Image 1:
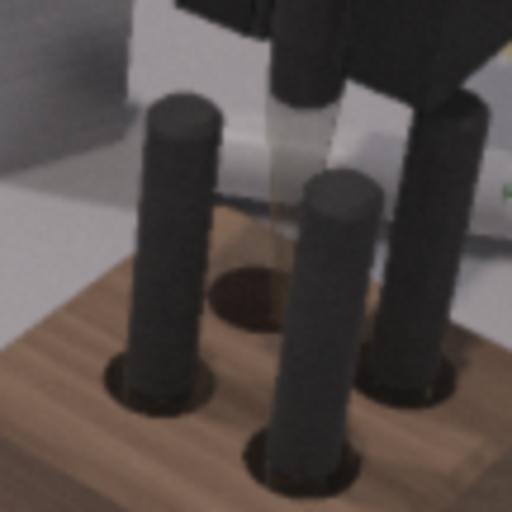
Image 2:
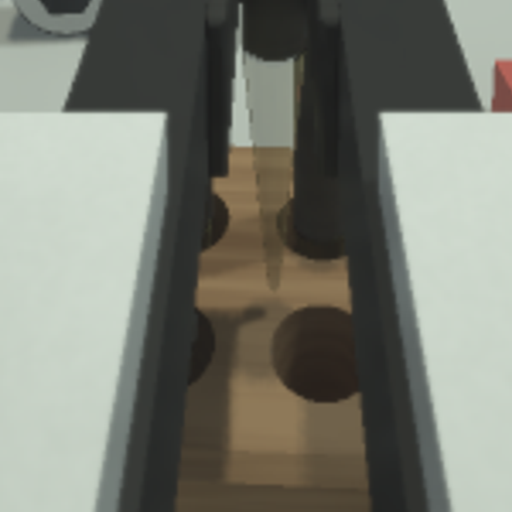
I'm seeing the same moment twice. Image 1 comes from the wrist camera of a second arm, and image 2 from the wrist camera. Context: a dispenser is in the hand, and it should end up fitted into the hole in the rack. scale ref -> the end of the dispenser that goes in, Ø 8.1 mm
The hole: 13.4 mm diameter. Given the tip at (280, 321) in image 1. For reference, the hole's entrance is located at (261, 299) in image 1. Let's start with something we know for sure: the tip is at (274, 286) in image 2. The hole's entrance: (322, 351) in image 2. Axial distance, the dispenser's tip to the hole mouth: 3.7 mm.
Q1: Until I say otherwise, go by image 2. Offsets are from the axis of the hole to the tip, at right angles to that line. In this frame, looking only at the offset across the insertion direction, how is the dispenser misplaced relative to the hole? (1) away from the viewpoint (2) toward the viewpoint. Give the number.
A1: 1
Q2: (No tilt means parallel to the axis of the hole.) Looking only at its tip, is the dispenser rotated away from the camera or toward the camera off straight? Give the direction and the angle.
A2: Toward the camera, 3°
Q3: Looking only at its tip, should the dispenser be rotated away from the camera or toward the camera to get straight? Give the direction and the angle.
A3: Away from the camera, 3°
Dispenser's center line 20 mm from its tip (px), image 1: (294, 192)
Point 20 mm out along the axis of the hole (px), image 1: (278, 169)
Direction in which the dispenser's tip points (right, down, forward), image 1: [0.02, 0.71, 0.71]
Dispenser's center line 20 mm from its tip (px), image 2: (273, 148)
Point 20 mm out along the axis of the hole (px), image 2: (324, 215)
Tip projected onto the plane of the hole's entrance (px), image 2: (274, 309)
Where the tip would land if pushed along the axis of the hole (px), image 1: (276, 344)
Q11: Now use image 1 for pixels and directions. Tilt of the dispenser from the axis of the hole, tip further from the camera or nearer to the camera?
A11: Further
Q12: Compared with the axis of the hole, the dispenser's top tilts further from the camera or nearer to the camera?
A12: Nearer
